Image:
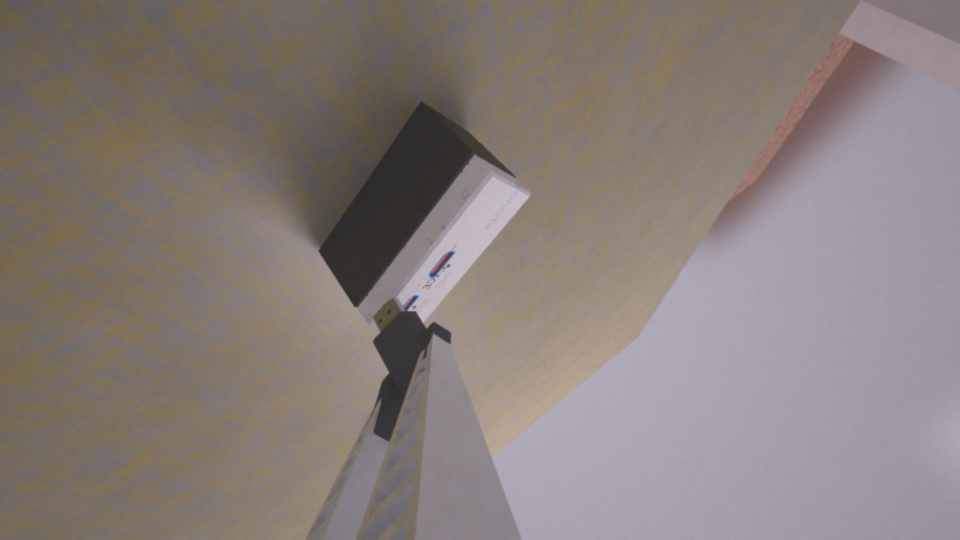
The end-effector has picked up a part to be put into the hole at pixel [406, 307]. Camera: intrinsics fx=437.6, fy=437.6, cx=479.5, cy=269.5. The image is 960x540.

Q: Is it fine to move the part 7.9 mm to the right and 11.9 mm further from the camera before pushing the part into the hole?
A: No. Swing the part's tail end 4 deg to the right and 3 deg nearer to the camera, pivoting on its tip. Then make that move, and push it straight in.
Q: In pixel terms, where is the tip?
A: (383, 308)
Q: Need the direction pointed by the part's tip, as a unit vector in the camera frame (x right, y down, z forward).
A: [-0.54, -0.75, 0.39]
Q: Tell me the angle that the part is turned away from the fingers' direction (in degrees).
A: 48 deg
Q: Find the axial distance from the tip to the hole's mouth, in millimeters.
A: 0.8 mm
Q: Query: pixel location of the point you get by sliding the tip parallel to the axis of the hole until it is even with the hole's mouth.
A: (382, 307)
